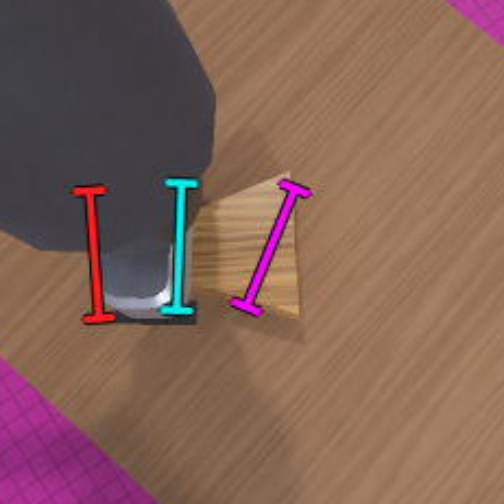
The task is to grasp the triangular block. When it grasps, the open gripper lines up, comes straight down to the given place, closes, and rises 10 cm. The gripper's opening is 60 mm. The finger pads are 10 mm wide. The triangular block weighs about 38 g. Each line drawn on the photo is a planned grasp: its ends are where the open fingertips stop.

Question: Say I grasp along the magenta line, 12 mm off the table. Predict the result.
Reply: A finger hits the triangular block on the way in.
